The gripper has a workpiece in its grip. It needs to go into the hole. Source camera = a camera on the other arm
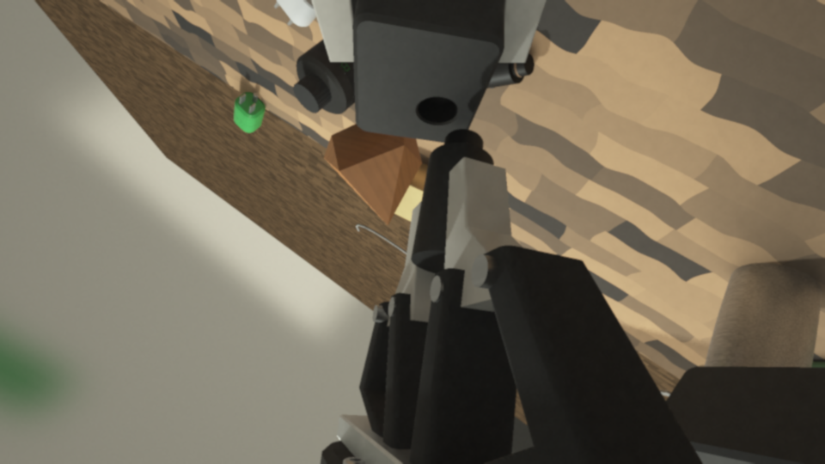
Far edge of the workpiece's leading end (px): [462, 152]
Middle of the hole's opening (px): [437, 111]
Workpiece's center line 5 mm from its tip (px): [461, 157]
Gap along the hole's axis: 6 mm
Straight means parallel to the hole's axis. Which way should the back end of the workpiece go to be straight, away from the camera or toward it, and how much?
Away from the camera, 3.6 degrees.
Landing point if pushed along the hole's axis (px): [464, 122]
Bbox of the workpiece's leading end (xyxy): [445, 128, 482, 152]
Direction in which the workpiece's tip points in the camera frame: [0.16, -0.90, 0.40]
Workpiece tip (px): [464, 141]
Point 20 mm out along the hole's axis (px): [432, 183]
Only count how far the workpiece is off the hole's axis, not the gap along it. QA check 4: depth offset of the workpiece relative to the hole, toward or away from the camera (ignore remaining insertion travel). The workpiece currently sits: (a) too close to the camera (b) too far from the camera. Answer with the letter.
b
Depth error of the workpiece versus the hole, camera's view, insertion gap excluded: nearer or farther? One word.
farther
